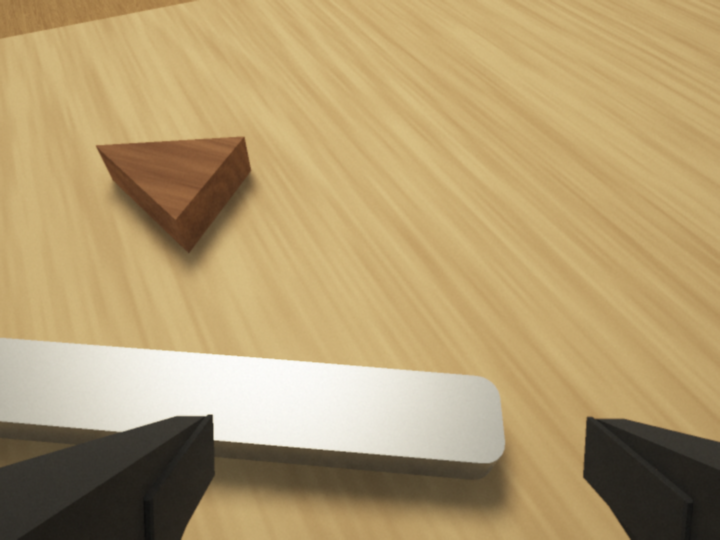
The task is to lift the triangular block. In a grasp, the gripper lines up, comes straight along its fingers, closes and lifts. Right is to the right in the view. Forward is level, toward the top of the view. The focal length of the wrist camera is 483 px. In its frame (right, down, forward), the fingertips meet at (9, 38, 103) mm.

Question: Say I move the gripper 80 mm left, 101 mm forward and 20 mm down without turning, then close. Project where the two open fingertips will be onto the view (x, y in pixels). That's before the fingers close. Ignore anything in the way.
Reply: (64, 192) and (275, 194)

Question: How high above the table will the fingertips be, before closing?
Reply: 13 mm

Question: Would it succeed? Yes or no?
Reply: No
